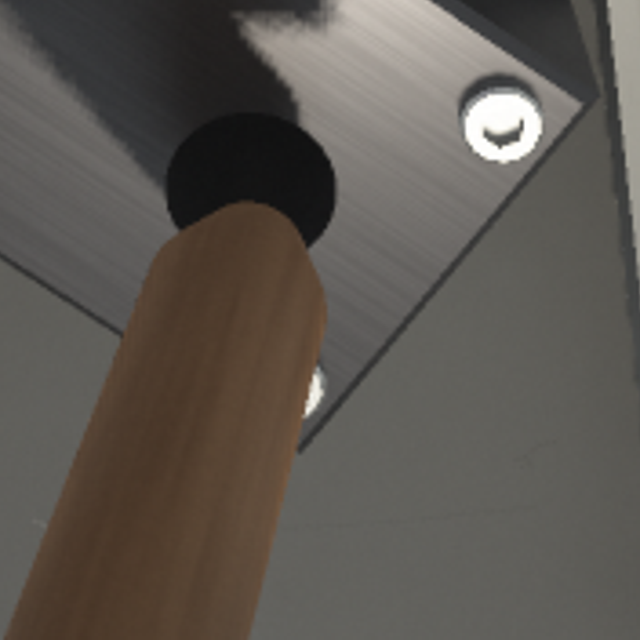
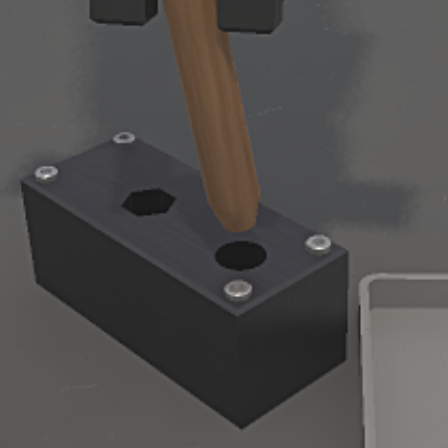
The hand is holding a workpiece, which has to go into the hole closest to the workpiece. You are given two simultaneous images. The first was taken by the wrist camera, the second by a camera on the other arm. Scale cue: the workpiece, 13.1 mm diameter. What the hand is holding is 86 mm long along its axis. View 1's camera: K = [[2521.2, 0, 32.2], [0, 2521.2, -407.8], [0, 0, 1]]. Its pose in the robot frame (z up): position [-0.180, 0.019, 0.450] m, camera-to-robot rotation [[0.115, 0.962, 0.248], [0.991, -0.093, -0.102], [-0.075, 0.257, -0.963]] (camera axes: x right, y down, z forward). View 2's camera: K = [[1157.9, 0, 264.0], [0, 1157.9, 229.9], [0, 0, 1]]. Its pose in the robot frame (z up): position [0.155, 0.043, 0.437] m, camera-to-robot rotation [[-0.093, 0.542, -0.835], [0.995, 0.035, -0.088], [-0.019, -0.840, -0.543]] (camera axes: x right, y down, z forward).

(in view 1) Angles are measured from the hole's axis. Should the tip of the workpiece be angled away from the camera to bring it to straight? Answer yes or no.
no

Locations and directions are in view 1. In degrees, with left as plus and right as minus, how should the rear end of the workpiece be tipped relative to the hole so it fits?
-9.2°

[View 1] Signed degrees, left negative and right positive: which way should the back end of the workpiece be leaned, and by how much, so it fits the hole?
+9.2°

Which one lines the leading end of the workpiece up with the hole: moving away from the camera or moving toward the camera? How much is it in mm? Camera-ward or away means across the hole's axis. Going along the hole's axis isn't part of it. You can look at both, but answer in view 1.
0.1 mm away
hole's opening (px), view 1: x=250, y=190
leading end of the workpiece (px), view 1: x=251, y=251
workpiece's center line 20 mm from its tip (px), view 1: x=205, y=395
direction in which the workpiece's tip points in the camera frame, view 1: [0.23, -0.23, 0.94]
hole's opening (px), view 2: x=240, y=255
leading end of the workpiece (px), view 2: x=239, y=224
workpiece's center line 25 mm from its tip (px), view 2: x=220, y=134
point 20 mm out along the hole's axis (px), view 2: x=238, y=187
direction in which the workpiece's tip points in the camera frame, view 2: [0.17, 0.85, 0.49]
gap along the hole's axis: 9.4 mm
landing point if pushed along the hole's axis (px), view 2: x=240, y=255
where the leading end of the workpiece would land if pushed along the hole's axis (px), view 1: x=250, y=189
